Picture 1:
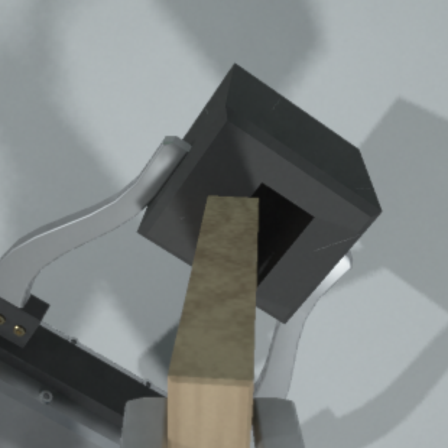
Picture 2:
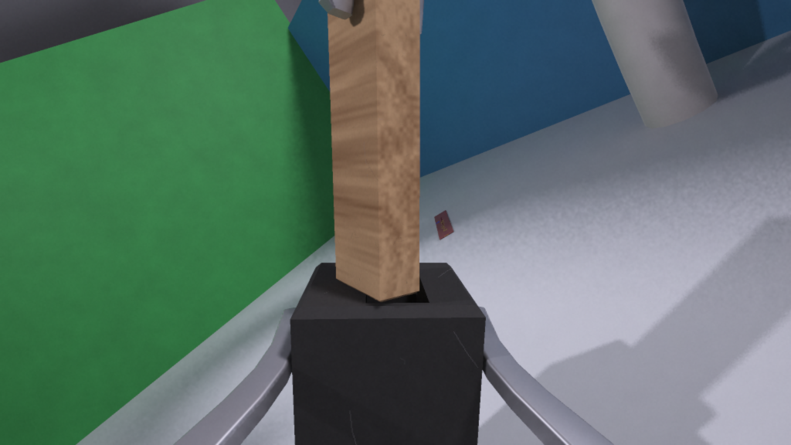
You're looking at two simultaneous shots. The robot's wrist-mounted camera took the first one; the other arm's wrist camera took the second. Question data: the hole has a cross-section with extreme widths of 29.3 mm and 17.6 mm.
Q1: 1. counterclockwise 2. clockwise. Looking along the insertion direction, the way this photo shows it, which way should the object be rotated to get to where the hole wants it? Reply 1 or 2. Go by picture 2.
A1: 2
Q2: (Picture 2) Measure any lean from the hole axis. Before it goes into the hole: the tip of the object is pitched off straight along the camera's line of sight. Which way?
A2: Toward the lens
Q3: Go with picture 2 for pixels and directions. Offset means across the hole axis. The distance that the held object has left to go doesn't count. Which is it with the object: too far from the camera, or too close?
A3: Too close to the camera, 3.9 mm.
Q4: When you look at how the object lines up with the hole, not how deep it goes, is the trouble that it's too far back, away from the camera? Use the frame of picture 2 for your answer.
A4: No
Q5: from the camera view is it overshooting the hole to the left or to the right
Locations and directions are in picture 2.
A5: to the left
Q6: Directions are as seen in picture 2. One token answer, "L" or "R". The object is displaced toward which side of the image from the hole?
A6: L
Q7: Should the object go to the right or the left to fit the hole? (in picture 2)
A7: It should go to the right.
